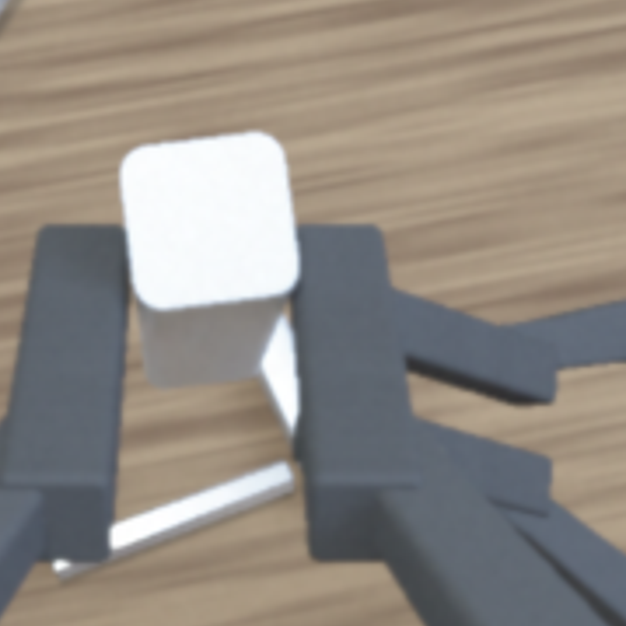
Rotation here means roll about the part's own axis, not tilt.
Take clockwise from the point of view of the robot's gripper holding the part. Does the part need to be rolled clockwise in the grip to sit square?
yes
